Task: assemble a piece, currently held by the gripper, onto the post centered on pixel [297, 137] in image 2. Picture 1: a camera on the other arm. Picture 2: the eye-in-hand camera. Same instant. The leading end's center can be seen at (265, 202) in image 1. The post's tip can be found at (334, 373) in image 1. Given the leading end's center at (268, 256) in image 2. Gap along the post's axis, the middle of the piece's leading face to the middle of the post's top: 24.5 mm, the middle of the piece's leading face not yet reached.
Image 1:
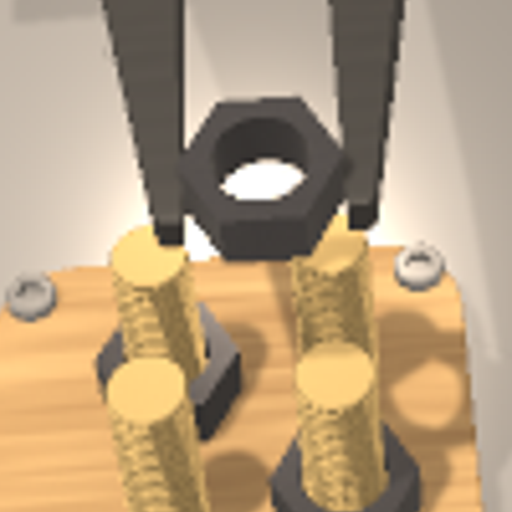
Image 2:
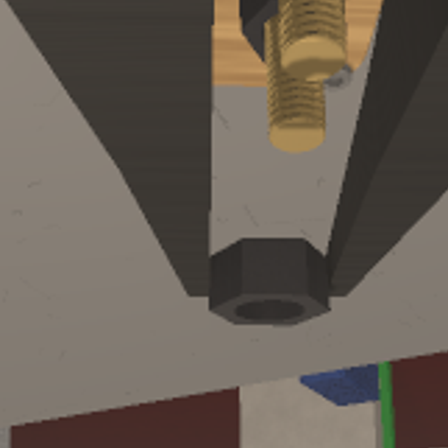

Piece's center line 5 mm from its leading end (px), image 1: (262, 176)
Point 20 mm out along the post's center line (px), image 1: (323, 266)
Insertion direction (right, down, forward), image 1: [0.04, 0.75, 0.66]
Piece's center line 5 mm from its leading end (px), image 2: (269, 288)
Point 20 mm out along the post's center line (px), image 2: (301, 247)
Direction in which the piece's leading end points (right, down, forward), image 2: [-0.02, -0.99, 0.17]
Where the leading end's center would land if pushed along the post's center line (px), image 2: (264, 114)
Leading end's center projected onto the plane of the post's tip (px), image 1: (282, 335)
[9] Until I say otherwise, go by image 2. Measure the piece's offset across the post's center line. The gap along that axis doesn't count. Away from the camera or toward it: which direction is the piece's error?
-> Toward the camera.
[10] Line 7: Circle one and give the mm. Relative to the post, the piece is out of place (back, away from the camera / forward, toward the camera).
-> Forward, toward the camera, 6.7 mm
